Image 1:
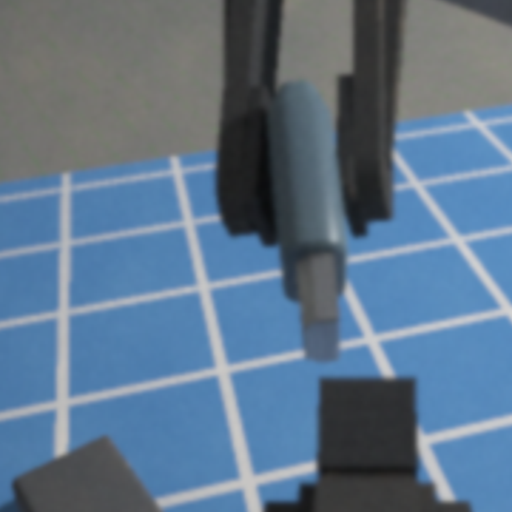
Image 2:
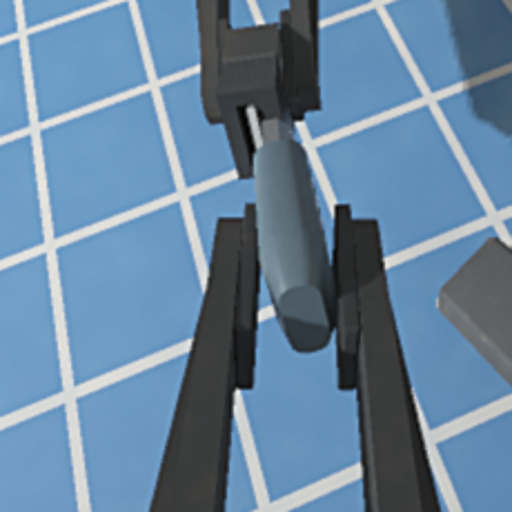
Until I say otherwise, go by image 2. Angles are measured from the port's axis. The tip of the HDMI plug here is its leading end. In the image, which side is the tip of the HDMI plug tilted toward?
Left

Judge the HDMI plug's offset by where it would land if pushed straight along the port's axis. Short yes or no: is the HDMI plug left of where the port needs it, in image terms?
No

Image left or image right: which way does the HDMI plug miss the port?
Image right

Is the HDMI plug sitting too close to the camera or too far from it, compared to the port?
Too close

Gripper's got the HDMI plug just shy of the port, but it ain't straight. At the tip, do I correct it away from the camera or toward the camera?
Toward

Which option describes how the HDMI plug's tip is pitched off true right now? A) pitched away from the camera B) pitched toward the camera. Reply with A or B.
A
